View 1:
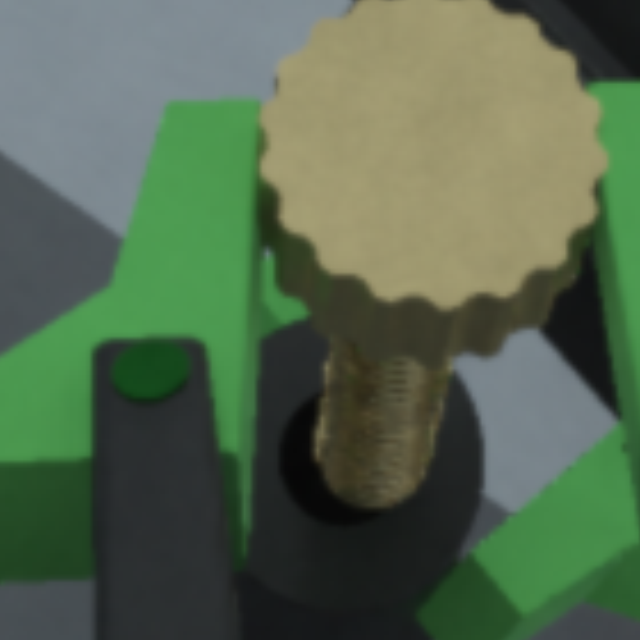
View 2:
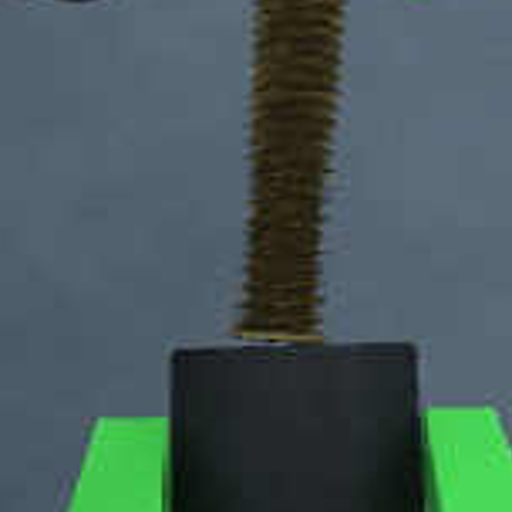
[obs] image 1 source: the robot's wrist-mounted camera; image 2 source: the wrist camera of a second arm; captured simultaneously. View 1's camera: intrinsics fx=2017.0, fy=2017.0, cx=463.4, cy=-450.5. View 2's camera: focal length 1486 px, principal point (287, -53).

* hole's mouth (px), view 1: (343, 455)
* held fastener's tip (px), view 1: (372, 452)
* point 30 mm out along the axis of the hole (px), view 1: (371, 348)
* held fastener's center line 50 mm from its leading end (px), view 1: (429, 162)
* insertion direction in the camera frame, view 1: [-0.11, 0.62, 0.78]
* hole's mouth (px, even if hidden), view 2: (293, 347)
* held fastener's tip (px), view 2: (277, 339)
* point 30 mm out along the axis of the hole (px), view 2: (285, 53)
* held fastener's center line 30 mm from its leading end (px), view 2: (298, 40)
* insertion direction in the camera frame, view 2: [0.03, 0.96, -0.27]
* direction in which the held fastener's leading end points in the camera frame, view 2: [-0.07, 0.98, -0.19]
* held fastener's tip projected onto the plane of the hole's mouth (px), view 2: (278, 347)
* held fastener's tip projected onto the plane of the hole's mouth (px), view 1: (372, 454)
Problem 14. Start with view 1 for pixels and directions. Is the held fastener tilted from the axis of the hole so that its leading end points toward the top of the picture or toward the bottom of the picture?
down
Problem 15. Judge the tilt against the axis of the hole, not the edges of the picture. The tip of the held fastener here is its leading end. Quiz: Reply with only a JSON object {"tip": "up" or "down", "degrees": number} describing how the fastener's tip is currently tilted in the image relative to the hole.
{"tip": "down", "degrees": 7}
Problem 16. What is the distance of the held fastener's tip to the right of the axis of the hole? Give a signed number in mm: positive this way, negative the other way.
2.5
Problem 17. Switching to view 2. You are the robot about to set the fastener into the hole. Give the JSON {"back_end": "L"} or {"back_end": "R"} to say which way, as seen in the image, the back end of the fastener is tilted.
{"back_end": "R"}
